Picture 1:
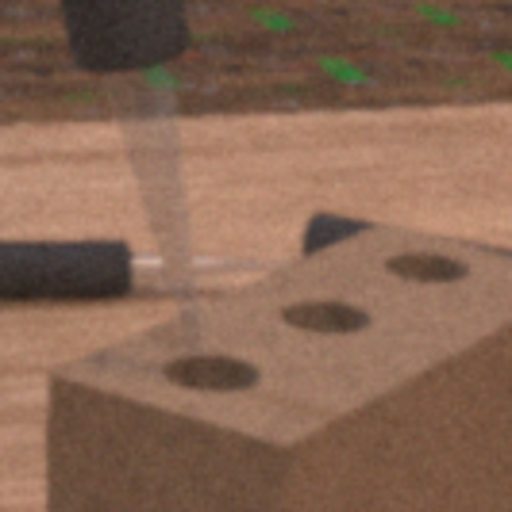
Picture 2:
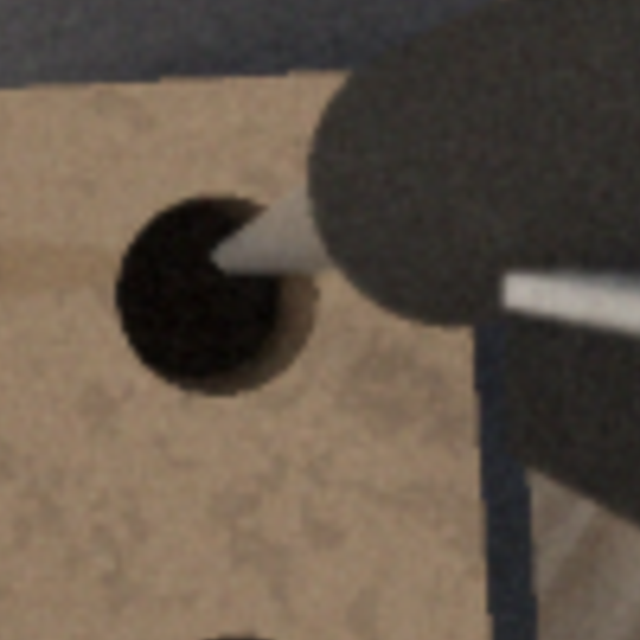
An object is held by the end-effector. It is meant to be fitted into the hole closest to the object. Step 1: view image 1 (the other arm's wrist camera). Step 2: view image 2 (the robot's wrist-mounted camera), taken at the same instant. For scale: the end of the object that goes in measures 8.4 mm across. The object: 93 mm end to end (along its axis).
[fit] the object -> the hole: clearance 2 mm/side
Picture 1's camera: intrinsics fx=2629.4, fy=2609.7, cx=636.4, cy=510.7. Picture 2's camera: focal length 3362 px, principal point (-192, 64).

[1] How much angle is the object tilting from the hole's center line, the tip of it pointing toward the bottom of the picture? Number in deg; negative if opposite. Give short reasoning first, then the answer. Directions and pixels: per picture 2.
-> Tip at (227, 257)
50 mm back along its center line: (534, 153)
If it were straight, that would be at (279, 250)
The difference has a component of 96.9 px toward the top of the picture
At about 21.99 px/mm, that's 96.9 / 21.99 = 4.4 mm
Its back end leans asin(4.4 / 50) = 5° that way, so its tip points toward the bottom of the picture
Final answer: 5

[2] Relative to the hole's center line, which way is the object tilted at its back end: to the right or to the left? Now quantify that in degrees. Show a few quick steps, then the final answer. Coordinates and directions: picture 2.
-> Tip at (227, 257)
50 mm back along its center line: (534, 153)
If it were straight, that would be at (279, 250)
The difference has a component of 259.5 px to the right
At about 22.21 px/mm, that's 259.5 / 22.21 = 11.7 mm
Its back end leans asin(11.7 / 50) = 14° that way, so its tip points to the left
Final answer: right, 14°

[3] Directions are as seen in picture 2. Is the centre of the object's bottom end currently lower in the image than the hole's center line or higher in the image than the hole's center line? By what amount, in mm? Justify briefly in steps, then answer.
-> Tip at (227, 257), hole at (216, 295)
Gap along the axis ≈ 3.5 mm
Pushed straight in, it lands at (224, 257)
Its miss has a component of 38.1 px toward the top of the picture
Scale that way ≈ 16.38 px/mm
Offset = 38.1 / 16.38 = 2.3 mm
Final answer: higher, 2.3 mm
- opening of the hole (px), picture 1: (211, 373)
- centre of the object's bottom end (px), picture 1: (198, 351)
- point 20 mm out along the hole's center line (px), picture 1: (218, 224)
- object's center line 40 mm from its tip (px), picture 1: (129, 39)
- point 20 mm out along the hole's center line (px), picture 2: (232, 297)
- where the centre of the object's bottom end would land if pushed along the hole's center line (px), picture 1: (197, 377)

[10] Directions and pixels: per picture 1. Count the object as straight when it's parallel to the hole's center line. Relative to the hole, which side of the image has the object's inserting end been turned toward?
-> Right

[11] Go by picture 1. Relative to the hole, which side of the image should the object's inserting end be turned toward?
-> Left
